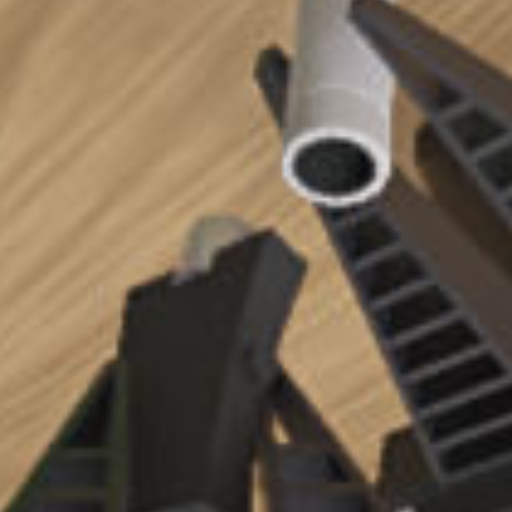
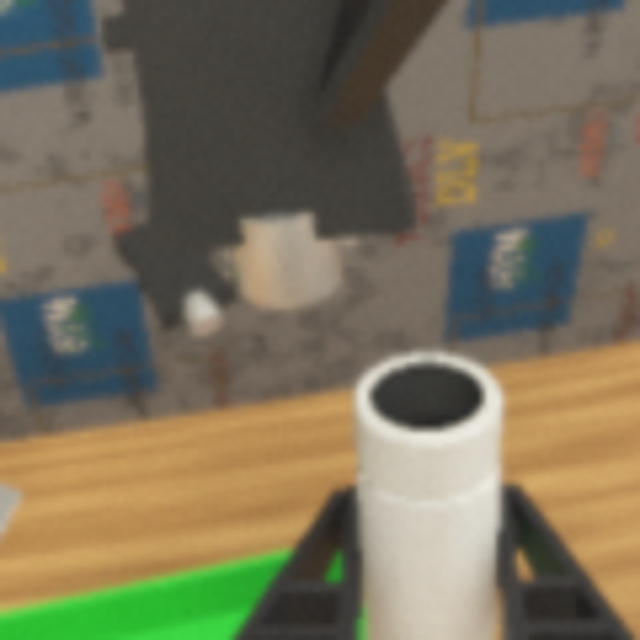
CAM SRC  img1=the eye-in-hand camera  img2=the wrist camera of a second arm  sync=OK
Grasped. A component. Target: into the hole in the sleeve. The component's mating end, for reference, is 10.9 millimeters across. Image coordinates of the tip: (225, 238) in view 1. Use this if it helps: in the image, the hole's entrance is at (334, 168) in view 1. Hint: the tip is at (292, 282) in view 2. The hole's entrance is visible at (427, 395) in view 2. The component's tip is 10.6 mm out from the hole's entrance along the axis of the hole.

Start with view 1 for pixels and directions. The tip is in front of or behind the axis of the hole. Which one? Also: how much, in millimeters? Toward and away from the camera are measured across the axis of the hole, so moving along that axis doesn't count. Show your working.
View 1: tip at (225, 238), hole at (334, 168)
View 2: tip at (292, 282), hole at (427, 395)
Let g be the gap along the axis, d the offset away from view 1's camera, and s the offset to the right in view 1
s ≈ -14.2 mm
In view 1 it looks 10.9 mm out along the axis: 0.71 g + 0.7 d + 0.04 s = 10.9
In view 2 it looks 12.0 mm out along the axis: 0.79 g - 0.44 d - 0.42 s = 12.0
Solving: g = 10.7 mm, d = 5.5 mm
Final answer: 5.5 mm behind
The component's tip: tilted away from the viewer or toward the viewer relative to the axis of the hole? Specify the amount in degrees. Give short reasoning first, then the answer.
Tip at (225, 238)
30 mm back along its center line: (178, 415)
If it were straight, that would be at (198, 416)
The difference has a component of 2.2 px away from the viewer
At about 4.39 px/mm, that's 2.2 / 4.39 = 0.5 mm
Its back end leans asin(0.5 / 30) = 1° that way, so its tip points toward the viewer
Final answer: 1° toward
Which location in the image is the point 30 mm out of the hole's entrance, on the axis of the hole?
(320, 336)
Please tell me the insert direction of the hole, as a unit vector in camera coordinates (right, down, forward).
[0.16, -0.70, 0.69]
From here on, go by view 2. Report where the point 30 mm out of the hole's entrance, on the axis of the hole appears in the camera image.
(423, 143)
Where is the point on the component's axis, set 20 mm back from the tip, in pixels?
(266, 109)
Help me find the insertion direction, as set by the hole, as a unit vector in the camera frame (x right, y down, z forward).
[0.03, 0.84, 0.54]
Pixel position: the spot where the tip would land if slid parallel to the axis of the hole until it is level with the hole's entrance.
(298, 363)
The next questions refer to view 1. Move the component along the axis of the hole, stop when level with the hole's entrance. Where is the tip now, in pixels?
(233, 183)
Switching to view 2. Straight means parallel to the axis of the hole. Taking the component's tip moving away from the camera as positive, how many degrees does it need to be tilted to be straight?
3°
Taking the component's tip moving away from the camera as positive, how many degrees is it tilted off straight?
-3°
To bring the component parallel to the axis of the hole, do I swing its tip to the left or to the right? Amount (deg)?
4° left
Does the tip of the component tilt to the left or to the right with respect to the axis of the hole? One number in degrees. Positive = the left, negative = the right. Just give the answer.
-4
